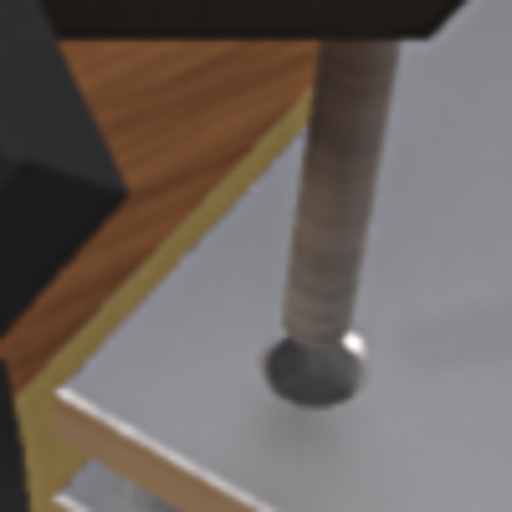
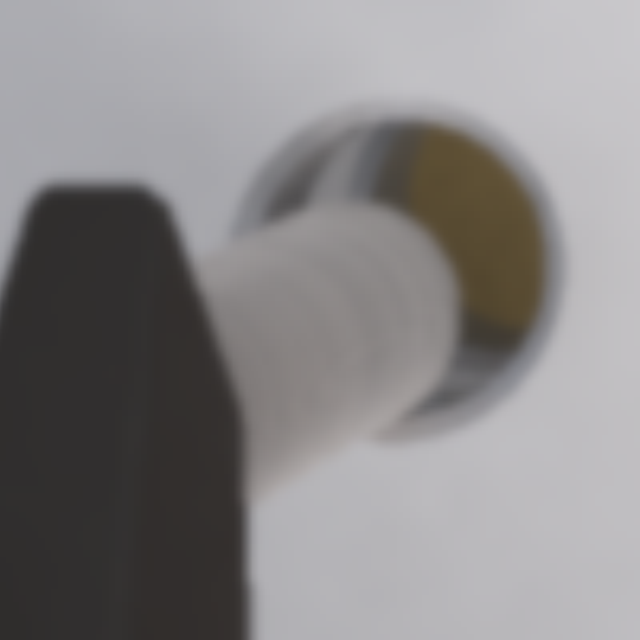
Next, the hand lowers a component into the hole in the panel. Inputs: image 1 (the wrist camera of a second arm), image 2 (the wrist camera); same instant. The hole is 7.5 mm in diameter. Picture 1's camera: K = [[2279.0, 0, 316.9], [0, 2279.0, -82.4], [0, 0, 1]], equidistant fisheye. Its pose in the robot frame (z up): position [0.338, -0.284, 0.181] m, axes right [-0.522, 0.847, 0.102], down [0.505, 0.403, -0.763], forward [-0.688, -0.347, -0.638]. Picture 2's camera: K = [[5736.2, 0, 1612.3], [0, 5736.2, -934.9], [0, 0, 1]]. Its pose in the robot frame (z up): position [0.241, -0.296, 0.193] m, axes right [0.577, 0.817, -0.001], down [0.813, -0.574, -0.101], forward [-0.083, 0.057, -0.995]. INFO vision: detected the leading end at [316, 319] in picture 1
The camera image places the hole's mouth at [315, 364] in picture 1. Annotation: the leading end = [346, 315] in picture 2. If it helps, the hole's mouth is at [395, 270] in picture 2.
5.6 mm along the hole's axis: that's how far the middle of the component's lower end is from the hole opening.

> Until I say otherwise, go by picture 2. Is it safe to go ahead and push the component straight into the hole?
Yes. It's lined up and straight, so push it straight in.
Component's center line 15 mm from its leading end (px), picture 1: [338, 183]
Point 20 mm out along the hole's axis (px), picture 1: [344, 187]
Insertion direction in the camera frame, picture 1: [-0.10, 0.76, 0.64]
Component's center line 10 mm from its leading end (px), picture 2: [249, 366]
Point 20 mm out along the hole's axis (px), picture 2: [202, 368]
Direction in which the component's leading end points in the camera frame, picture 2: [0.00, 0.10, 0.99]
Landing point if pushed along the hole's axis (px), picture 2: [395, 290]
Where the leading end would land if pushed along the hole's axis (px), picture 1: [309, 366]
